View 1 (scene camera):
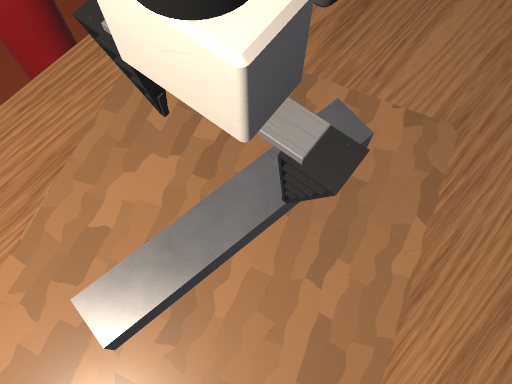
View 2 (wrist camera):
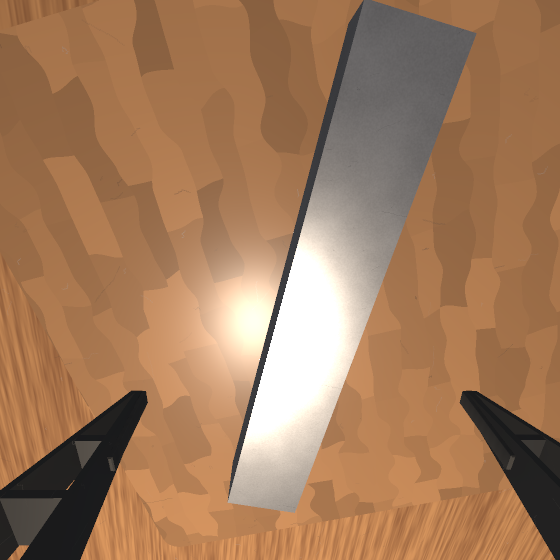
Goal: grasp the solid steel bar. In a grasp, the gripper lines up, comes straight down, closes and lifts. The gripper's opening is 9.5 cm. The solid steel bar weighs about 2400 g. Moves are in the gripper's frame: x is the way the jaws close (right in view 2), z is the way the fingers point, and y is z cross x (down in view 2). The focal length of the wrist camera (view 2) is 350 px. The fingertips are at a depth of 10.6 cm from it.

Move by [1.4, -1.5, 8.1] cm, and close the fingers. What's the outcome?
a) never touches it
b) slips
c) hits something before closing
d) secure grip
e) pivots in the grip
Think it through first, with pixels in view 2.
Open fingertips: [226, 261] and [414, 263]
Their height above the table: 0.9 cm
Way in: clear.
The fingers overlap it by 1.9 cm from their tips.
Width at the pads: 4.4 cm
Once gripped, the pads press on it about 10° from head-on.
Weight: about 2400 g
Center of mass: [316, 315], 2.7 cm horizontally from the middle of where it's gripped
That's more twist than the pads can resist.
Answer: e

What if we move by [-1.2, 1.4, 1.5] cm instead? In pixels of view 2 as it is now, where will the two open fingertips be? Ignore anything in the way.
[132, 398] and [398, 398]

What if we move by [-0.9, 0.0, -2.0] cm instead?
[85, 450] and [465, 449]

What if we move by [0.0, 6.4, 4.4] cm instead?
[194, 441] and [389, 441]
